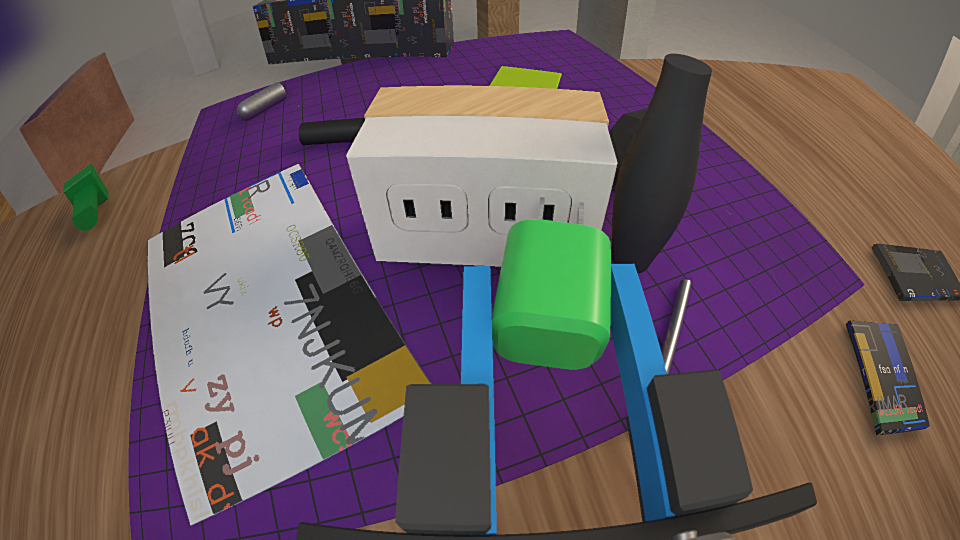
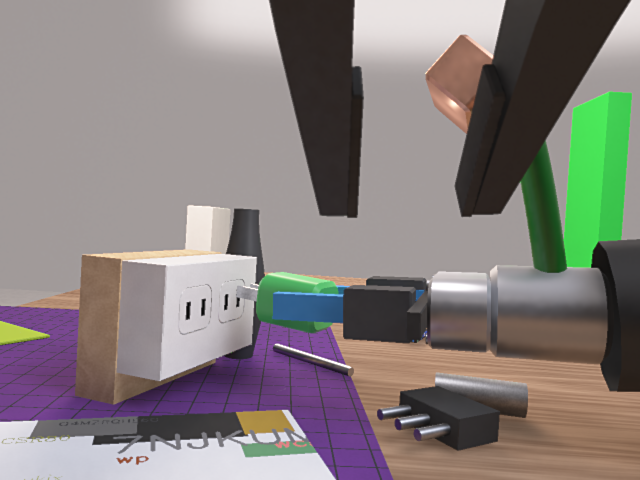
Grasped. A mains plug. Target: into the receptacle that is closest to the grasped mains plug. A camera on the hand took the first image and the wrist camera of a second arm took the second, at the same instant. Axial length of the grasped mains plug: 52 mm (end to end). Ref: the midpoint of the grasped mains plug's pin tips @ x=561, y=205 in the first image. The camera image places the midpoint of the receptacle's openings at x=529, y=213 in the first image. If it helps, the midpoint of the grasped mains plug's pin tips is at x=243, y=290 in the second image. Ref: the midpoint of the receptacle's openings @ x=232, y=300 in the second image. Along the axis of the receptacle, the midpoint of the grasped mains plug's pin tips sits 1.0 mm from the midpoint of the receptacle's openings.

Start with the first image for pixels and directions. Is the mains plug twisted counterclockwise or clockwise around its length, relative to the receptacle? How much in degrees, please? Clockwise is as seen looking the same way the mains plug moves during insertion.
0 degrees
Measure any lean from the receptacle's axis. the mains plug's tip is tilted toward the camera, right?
yes
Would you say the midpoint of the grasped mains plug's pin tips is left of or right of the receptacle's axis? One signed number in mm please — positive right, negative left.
+10.6
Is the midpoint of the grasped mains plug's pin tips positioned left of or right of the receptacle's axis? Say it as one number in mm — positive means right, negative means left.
+10.6
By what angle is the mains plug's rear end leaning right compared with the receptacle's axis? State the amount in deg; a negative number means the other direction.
-6
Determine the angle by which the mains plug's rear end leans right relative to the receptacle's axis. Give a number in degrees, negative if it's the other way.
-6
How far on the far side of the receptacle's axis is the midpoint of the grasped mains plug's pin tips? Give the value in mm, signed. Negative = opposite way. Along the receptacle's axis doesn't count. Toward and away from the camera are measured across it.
-3.7
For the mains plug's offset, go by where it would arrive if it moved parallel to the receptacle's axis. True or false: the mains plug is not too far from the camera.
True
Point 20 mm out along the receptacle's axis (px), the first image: x=529, y=257
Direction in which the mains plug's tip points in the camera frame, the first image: [0.18, -0.80, 0.57]
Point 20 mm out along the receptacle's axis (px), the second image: x=265, y=304
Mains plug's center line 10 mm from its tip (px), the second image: x=258, y=293
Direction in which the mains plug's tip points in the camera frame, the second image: [-0.88, -0.13, 0.46]
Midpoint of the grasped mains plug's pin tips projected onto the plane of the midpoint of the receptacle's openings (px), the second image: x=242, y=289
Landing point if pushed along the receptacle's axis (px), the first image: x=561, y=203
